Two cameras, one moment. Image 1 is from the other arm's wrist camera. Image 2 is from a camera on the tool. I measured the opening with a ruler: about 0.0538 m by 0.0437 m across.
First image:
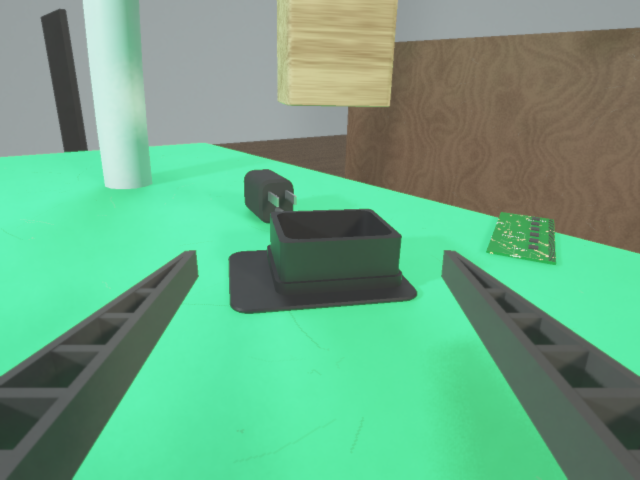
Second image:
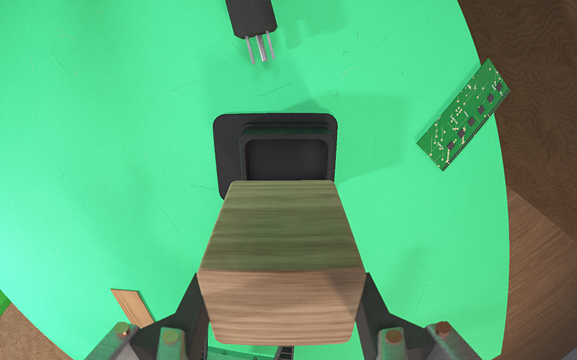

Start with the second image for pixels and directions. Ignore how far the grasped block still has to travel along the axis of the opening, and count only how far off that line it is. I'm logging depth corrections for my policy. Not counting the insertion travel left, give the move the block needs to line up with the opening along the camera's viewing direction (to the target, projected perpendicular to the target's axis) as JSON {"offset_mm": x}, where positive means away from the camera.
{"offset_mm": 1.5}
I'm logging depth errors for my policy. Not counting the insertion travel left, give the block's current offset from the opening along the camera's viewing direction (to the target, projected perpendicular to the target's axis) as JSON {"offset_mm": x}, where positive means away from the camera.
{"offset_mm": -1.5}
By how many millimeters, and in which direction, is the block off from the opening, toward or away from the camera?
1.5 mm toward the camera
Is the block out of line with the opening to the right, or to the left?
left
